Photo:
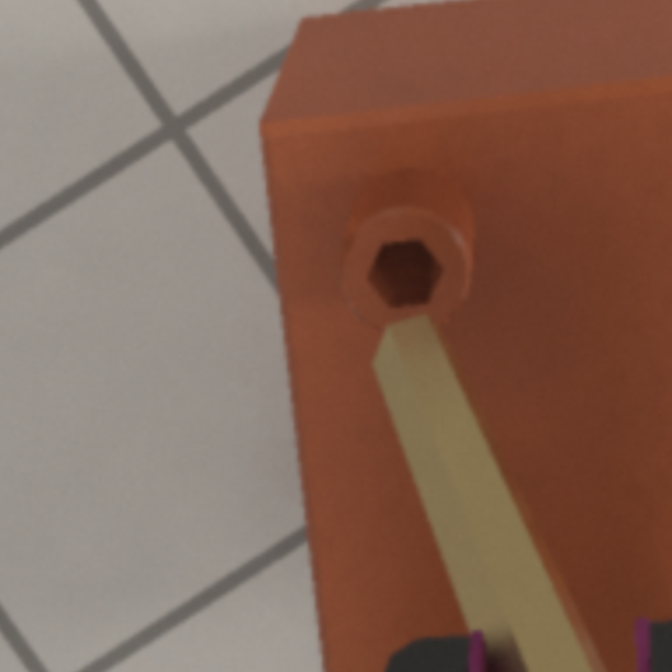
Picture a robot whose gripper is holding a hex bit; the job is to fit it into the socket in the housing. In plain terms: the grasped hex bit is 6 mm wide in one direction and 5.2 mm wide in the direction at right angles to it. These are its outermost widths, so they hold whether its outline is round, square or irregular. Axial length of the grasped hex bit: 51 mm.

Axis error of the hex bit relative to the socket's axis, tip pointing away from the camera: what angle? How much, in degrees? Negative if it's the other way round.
6

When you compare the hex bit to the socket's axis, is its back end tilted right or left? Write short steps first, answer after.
Tip at [410, 350]
30 mm back along its center line: [521, 615]
If it were straight, that would be at [371, 667]
The difference has a component of 142.7 px right
At about 17.7 px/mm, that's 142.7 / 17.7 = 8.1 mm
Its back end leans asin(8.1 / 30) = 16° that way, so its tip points left
So: Right

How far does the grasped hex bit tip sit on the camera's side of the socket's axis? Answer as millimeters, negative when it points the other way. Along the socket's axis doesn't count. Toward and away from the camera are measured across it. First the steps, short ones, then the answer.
Tip at [410, 350], socket at [405, 273]
Gap along the axis ≈ 9.4 mm
Pushed straight in, it lands at [418, 283]
Its miss has a component of 8.0 px away from the camera
Scale that way ≈ 11.74 px/mm
Offset = 8.0 / 11.74 = 0.7 mm
So: -0.7

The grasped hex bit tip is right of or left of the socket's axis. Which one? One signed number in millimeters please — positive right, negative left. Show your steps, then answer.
Tip at [410, 350], socket at [405, 273]
Gap along the axis ≈ 9.4 mm
Pushed straight in, it lands at [418, 283]
Its miss has a component of 14.4 px right
Scale that way ≈ 12.04 px/mm
Offset = 14.4 / 12.04 = 1.2 mm
So: 1.2

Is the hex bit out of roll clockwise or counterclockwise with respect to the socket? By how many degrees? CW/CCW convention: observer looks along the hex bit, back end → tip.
0°
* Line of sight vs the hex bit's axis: 30°
